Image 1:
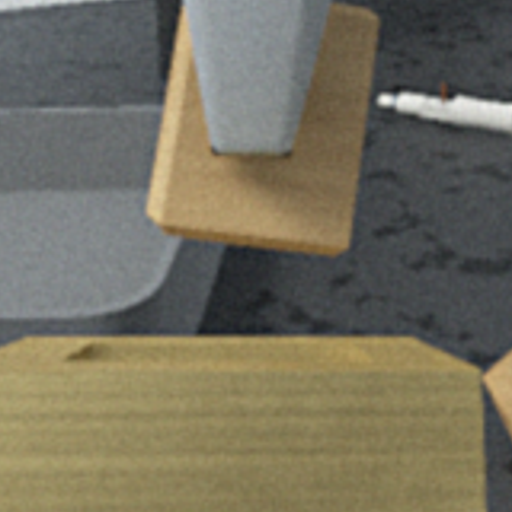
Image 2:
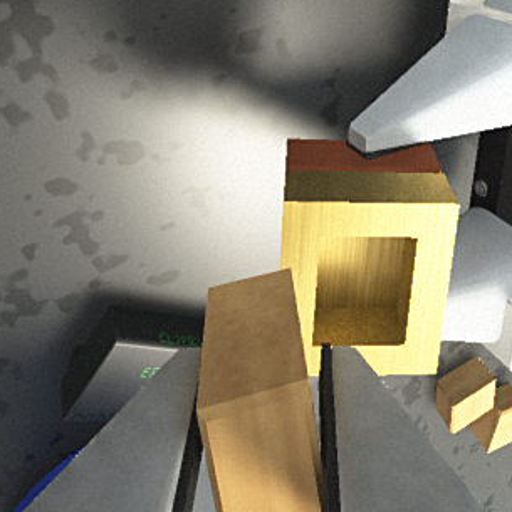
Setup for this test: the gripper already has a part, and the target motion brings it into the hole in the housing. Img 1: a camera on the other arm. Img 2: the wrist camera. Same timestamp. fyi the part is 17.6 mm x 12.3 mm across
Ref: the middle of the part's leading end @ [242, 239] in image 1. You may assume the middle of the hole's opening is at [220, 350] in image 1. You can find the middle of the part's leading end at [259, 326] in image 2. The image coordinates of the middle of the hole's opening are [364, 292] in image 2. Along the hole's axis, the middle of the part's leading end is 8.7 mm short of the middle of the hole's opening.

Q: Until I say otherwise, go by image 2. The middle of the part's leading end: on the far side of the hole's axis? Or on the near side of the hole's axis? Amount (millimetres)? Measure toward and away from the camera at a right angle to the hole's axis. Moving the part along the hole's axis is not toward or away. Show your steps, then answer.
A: Image 2: leading end at [259, 326], hole at [364, 292]
Image 1: leading end at [242, 239], hole at [220, 350]
Let g be the gap along the axis, d the offset away from image 2's camera, and s the offset to the right in image 2
s ≈ -17.1 mm
In image 2 it looks 1.9 mm out along the axis: 0.66 g + 0.74 d + 0.09 s = 1.9
In image 1 it looks 10.0 mm out along the axis: 1.0 g - 0.01 d - 0.08 s = 10.0
Solving: g = 8.6 mm, d = -3.0 mm
So: 3.0 mm to the near side
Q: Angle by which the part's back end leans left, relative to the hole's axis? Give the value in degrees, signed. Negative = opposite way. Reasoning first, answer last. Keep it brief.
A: Leading end at [259, 326]
20 mm back along its center line: [264, 441]
If it were straight, that would be at [246, 460]
The difference has a component of 18.7 px right
At about 8.63 px/mm, that's 18.7 / 8.63 = 2.2 mm
Its back end leans asin(2.2 / 20) = 6° that way, so its leading end points left
So: -6
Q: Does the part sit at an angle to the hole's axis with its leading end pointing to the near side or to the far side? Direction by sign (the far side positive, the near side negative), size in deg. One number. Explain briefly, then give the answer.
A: Leading end at [259, 326]
20 mm back along its center line: [264, 441]
If it were straight, that would be at [246, 460]
The difference has a component of 15.4 px to the near side
At about 6.65 px/mm, that's 15.4 / 6.65 = 2.3 mm
Its back end leans asin(2.3 / 20) = 7° that way, so its leading end points to the far side
So: 7
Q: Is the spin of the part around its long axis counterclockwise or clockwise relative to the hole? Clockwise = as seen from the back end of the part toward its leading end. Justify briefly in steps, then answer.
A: Across its leading end, its midline runs from [224, 335] to [292, 317]
Matched to the hole, that would run from [224, 329] to [293, 323]
So it's rolled about 11° counterclockwise
So: counterclockwise
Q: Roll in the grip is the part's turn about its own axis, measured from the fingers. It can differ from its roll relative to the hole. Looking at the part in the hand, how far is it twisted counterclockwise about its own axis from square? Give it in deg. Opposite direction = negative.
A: 12
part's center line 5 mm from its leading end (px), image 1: [250, 187]
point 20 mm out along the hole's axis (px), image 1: [230, 96]
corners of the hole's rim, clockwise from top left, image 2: [319, 236], [418, 237], [405, 345], [311, 346]
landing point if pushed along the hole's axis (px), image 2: [263, 285]
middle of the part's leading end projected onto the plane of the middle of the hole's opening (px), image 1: [239, 334]
